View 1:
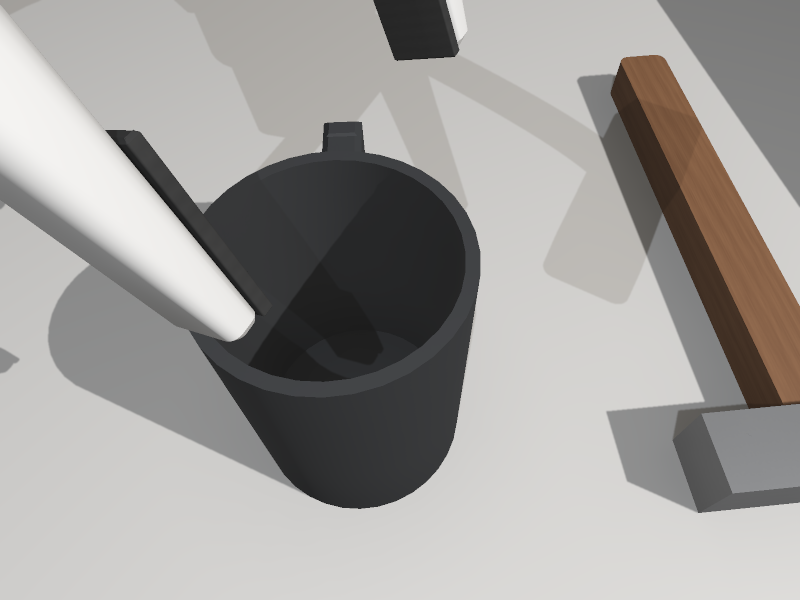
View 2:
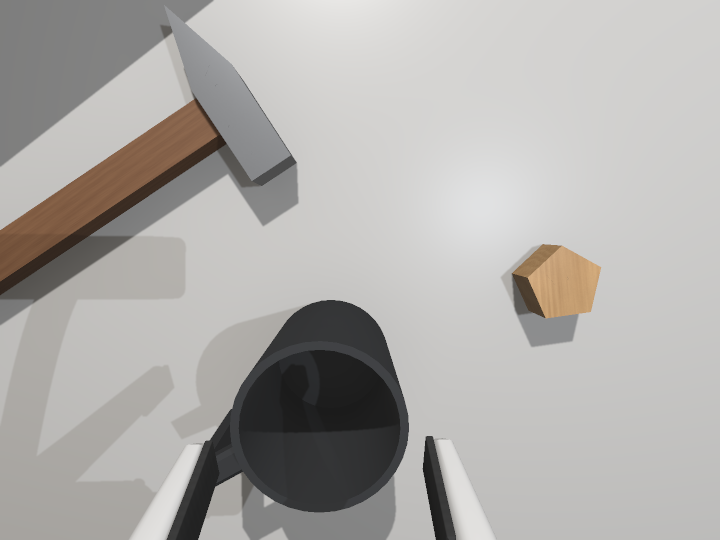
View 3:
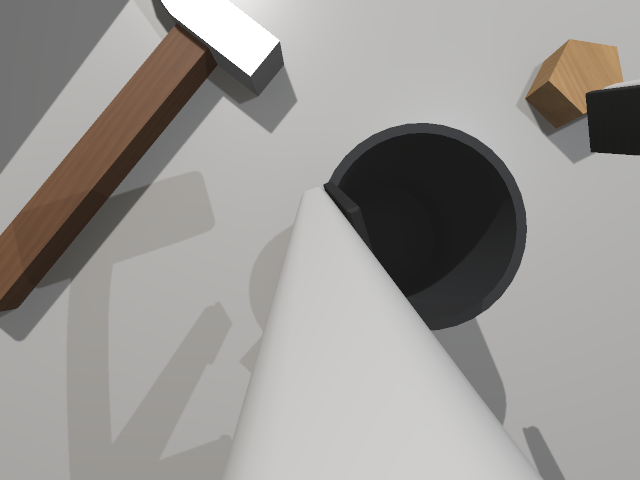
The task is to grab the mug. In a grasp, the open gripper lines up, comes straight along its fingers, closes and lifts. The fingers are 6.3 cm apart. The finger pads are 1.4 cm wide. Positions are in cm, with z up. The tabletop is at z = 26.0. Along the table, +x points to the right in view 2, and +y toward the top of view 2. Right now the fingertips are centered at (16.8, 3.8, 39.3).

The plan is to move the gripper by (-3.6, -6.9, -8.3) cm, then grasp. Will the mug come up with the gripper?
No

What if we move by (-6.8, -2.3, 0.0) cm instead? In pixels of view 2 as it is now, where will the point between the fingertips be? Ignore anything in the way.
(100, 527)

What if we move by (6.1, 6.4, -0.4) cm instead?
(523, 244)
